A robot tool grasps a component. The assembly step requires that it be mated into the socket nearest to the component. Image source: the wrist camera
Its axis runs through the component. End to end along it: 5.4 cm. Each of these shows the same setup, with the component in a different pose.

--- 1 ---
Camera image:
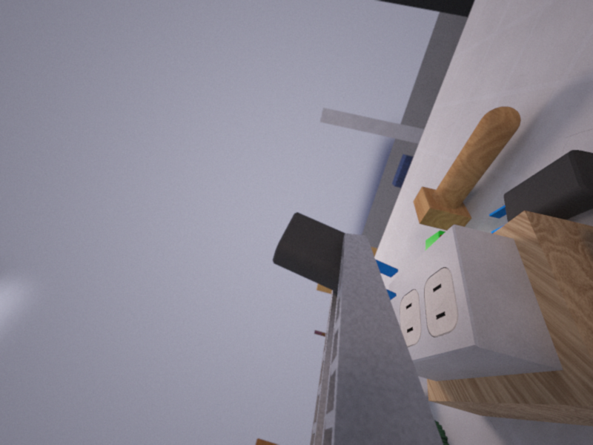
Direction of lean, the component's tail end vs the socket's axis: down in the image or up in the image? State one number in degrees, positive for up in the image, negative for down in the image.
10
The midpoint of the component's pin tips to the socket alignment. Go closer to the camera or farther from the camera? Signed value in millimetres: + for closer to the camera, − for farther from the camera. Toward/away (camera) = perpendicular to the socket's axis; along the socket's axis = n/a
-1.5
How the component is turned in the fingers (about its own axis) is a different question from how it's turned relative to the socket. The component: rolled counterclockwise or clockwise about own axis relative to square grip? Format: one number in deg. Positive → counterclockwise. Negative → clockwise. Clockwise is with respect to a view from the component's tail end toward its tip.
0
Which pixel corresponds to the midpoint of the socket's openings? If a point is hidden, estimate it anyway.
(438, 301)

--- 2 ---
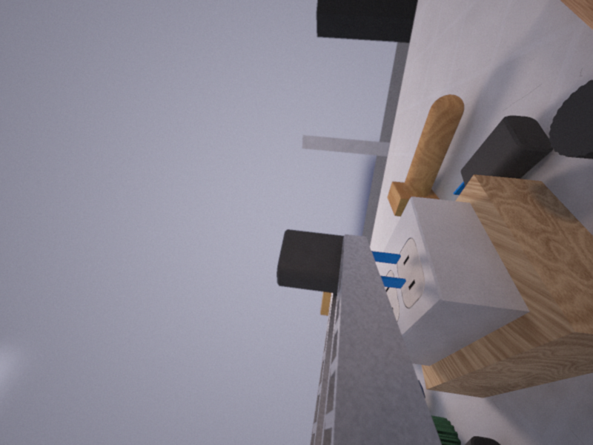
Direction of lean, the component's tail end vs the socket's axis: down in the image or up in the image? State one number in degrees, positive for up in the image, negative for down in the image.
0
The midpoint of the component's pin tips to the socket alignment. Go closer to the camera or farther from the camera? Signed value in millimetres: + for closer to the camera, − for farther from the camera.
0.0
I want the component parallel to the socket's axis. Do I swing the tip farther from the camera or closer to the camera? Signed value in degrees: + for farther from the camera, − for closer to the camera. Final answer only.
0
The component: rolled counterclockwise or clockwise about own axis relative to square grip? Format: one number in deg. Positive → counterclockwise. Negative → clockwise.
0
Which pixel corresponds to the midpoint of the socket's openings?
(408, 272)

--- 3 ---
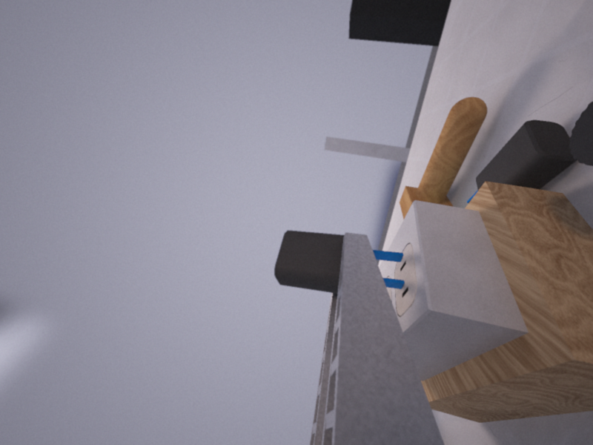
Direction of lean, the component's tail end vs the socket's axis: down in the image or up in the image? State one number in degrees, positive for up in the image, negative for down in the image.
-6
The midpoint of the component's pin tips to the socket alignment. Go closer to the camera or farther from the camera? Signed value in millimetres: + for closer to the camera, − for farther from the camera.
0.6
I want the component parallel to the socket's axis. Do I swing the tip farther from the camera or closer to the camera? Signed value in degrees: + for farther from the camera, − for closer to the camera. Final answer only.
8
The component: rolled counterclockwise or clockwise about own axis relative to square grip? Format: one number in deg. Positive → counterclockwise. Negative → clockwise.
-9
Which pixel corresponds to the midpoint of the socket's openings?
(404, 278)

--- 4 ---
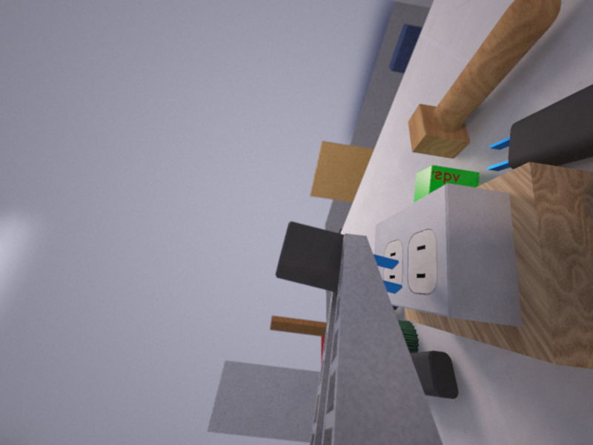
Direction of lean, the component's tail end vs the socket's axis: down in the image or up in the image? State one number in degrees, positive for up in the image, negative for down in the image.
6
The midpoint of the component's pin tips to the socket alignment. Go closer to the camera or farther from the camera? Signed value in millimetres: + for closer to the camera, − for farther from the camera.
1.8
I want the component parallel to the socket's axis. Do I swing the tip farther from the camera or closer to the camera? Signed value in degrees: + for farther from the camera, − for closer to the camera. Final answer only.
0
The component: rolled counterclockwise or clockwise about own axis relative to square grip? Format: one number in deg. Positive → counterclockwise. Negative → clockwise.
-1
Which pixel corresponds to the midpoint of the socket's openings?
(420, 261)

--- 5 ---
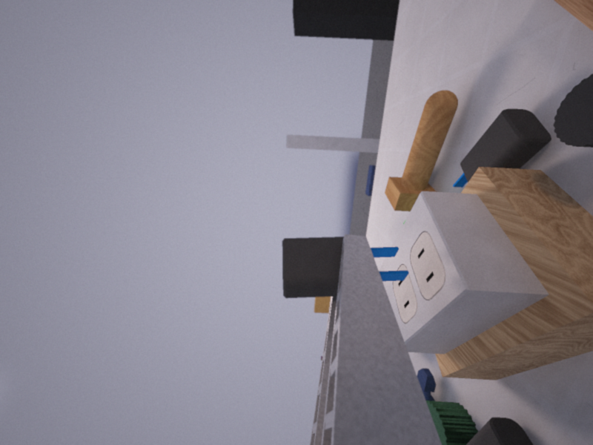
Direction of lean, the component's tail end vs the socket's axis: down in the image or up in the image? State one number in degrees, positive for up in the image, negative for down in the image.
-5
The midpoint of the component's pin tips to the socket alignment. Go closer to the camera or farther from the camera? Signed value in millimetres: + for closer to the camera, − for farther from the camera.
-0.1
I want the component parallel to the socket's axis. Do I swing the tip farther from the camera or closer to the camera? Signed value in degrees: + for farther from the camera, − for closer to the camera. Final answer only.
-2
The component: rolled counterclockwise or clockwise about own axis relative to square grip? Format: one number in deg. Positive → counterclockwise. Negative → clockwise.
0
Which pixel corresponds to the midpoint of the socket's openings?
(425, 264)

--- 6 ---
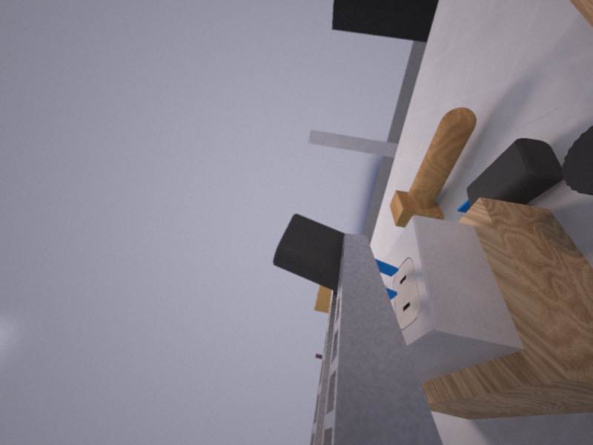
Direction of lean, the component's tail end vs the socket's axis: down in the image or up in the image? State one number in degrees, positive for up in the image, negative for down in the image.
12
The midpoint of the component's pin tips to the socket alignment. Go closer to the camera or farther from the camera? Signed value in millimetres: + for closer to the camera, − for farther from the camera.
1.8
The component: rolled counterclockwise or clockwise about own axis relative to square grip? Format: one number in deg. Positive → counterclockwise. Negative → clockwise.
1
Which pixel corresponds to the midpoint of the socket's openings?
(404, 292)

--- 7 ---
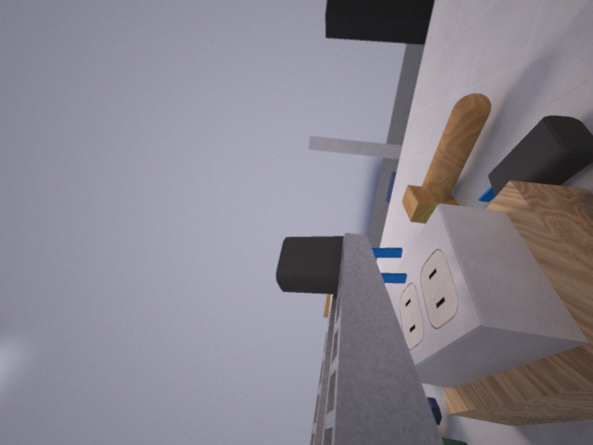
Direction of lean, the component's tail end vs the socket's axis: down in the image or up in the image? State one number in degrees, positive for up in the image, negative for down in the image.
-8
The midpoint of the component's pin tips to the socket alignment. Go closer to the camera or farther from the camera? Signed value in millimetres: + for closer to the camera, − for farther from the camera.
4.5
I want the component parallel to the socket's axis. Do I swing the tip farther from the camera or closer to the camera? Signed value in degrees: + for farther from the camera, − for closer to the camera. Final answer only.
12
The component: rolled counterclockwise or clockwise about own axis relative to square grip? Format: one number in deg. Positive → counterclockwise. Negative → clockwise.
-2
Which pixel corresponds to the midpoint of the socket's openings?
(436, 287)
